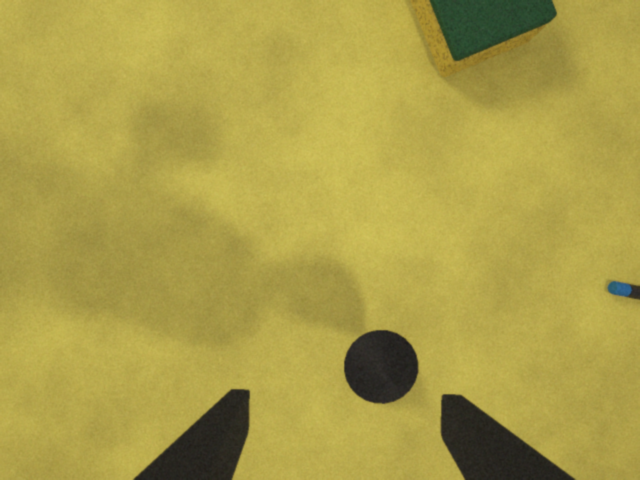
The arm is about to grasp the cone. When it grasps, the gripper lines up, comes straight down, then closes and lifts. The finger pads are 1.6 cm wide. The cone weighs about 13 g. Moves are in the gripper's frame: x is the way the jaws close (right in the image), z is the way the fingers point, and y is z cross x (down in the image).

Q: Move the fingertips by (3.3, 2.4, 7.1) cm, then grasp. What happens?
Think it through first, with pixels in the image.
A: Open fingertips: (331, 385) and (451, 388)
Their height above the table: 1.2 cm
Way in: clear.
The fingers overlap it by 1.2 cm from their tips.
They meet a corner or a slope.
That's too steep for friction to hold.
Answer: It slips out of the fingers as they lift.

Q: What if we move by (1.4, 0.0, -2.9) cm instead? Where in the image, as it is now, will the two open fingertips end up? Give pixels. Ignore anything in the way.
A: (275, 467) and (529, 474)

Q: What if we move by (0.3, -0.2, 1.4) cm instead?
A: (264, 387) and (436, 391)
